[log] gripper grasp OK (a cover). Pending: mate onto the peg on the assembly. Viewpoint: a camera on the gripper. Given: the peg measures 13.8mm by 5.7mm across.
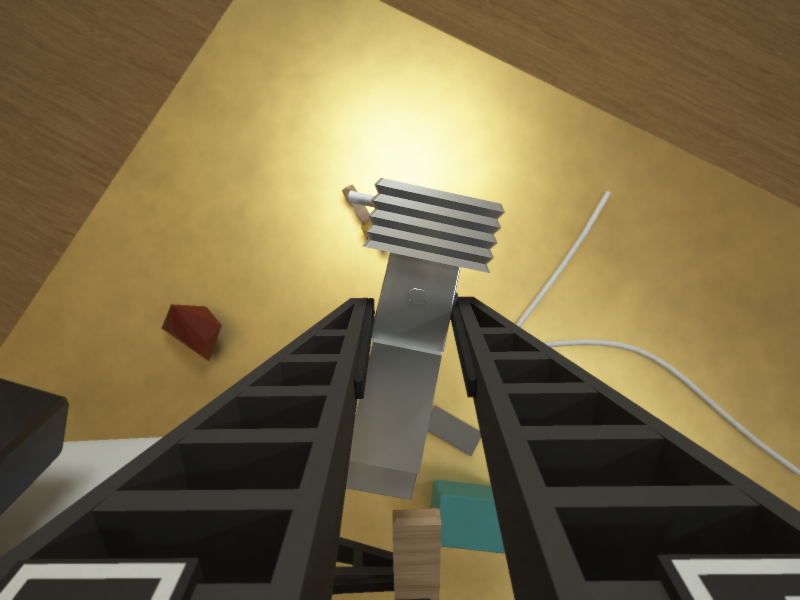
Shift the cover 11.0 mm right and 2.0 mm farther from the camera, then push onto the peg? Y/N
No. Swing the cover's back end 13° left and 13° closer to the camera, pivoting on its leading end. Then make that move, and guide it straight on.
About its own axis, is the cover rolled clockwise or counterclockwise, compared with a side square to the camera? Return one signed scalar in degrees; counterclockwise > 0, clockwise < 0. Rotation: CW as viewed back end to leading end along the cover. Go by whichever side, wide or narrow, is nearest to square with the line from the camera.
5
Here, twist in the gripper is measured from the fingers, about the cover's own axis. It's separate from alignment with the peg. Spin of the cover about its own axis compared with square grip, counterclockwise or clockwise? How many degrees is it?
counterclockwise, 1°
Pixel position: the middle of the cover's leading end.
[375, 481]
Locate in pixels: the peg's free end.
[416, 513]
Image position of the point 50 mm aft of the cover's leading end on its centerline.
[414, 303]
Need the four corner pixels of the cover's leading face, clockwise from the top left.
[341, 463], [410, 476], [412, 501], [337, 487]
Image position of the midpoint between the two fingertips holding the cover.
[411, 305]
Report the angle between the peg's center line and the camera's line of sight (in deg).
43°
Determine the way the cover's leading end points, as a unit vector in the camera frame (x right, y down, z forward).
[-0.21, 0.96, 0.17]
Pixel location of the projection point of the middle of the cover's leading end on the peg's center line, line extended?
[416, 474]
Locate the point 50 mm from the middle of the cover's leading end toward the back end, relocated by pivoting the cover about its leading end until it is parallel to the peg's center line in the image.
[367, 313]
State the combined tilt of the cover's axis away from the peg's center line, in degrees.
18°
